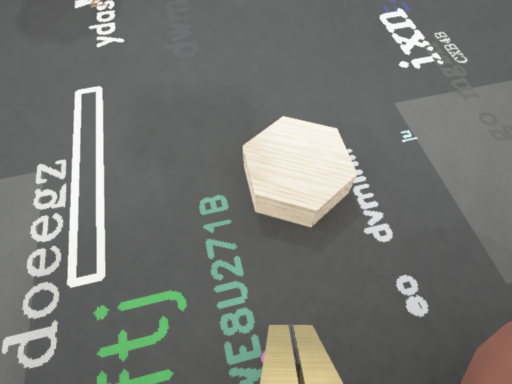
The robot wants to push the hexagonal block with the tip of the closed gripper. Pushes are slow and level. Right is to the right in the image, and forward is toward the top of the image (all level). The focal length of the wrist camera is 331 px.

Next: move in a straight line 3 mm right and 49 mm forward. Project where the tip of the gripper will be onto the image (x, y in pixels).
(290, 198)

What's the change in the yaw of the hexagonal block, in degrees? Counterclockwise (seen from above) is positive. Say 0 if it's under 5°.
0
